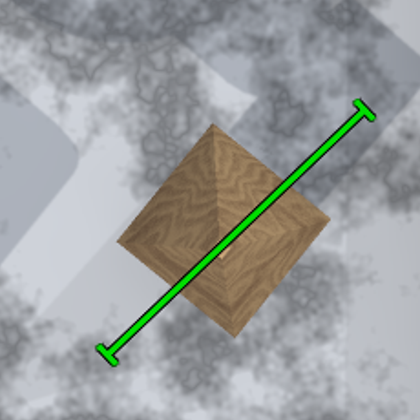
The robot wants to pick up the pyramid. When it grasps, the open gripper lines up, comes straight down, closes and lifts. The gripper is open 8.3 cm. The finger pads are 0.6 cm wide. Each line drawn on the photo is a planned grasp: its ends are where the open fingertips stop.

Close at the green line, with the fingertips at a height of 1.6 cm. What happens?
It's held firmly, and lifts cleanly.
